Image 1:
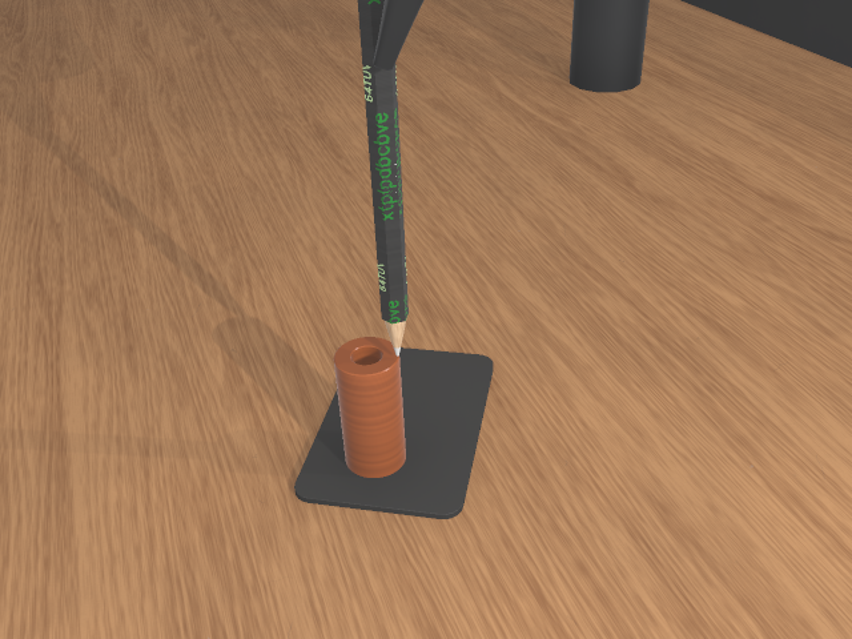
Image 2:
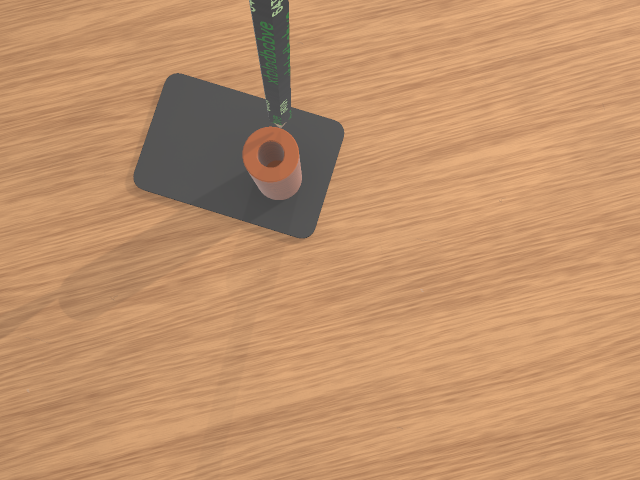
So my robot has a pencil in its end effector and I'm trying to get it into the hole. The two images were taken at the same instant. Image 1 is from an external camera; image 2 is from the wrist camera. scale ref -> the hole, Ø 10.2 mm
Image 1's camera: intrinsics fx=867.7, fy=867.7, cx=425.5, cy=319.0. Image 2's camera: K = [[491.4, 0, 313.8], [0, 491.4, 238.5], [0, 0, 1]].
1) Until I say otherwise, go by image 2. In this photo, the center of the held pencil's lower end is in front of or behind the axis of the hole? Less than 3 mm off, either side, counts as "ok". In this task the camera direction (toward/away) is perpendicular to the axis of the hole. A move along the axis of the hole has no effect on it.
Behind

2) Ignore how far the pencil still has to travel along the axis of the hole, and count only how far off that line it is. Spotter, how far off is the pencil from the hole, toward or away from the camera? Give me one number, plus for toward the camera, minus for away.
-8.5 mm

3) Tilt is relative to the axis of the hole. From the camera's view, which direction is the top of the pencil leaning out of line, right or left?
Right

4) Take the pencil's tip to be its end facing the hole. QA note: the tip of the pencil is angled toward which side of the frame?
Left

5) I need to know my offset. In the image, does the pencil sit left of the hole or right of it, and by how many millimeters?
Right of it, 6.4 mm

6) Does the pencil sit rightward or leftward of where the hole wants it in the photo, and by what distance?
Rightward, 6.4 mm
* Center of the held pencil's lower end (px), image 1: (397, 355)
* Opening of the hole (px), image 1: (366, 355)
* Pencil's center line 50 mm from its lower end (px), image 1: (389, 219)
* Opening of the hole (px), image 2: (270, 154)
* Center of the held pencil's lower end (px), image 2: (280, 127)
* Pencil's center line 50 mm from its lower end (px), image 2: (275, 72)
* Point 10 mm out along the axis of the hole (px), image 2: (268, 147)
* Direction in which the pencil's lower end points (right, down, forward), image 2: [-0.04, 0.07, 1.00]
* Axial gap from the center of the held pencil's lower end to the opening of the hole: 1.6 mm
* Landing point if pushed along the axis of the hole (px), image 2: (280, 128)
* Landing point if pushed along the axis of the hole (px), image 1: (397, 359)
